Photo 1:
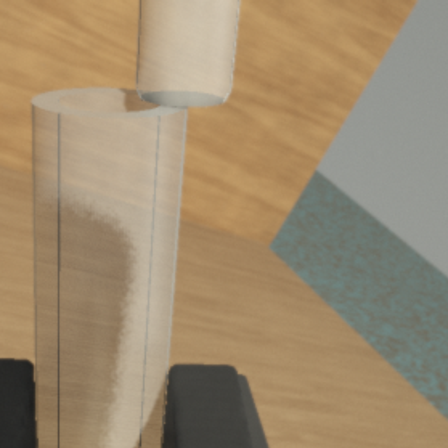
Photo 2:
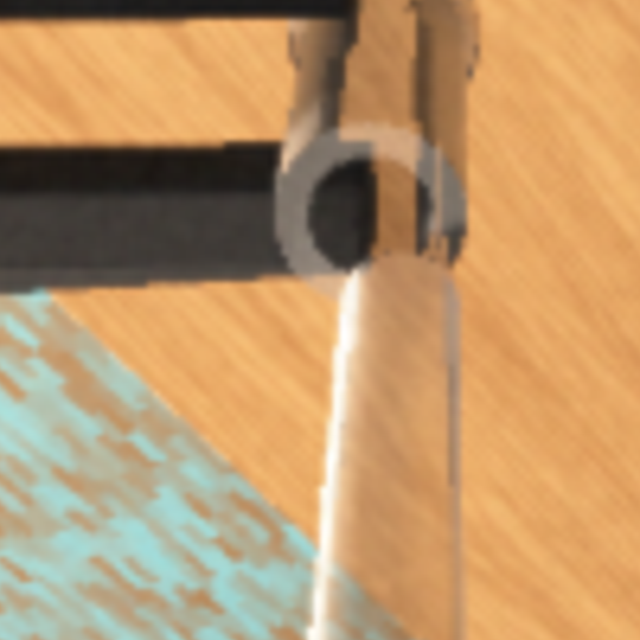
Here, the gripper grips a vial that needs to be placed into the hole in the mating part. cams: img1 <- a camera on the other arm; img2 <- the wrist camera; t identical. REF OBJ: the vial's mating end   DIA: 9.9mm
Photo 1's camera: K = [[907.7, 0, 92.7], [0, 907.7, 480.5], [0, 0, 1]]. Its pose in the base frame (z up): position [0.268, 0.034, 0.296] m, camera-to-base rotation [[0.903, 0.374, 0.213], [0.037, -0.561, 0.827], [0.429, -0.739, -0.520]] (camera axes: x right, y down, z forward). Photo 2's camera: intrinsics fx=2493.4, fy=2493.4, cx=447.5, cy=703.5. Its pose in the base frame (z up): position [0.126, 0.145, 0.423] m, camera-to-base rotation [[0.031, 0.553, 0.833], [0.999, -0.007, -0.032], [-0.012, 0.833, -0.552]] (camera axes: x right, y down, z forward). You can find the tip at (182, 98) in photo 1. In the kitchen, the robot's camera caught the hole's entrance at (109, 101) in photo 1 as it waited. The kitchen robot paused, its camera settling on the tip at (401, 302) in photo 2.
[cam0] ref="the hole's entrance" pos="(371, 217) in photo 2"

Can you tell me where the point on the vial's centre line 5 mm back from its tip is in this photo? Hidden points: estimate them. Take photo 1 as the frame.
(186, 45)

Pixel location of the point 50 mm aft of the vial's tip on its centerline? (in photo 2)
(388, 600)

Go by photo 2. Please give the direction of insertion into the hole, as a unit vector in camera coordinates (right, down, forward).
[0.00, -0.53, 0.85]

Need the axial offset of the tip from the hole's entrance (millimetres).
0.2 mm

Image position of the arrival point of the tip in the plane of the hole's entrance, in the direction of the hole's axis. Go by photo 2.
(401, 302)

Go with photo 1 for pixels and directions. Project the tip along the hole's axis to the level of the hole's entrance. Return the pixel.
(182, 100)

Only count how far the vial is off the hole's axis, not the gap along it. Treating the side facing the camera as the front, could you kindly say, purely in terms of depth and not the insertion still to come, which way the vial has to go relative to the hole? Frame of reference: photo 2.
Toward the front

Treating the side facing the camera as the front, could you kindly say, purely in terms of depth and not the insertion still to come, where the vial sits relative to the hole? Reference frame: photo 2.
Behind it

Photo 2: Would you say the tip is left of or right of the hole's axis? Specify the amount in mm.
right, 2.9 mm

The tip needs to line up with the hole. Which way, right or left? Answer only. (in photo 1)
left

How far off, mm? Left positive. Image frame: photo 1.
-7.5 mm
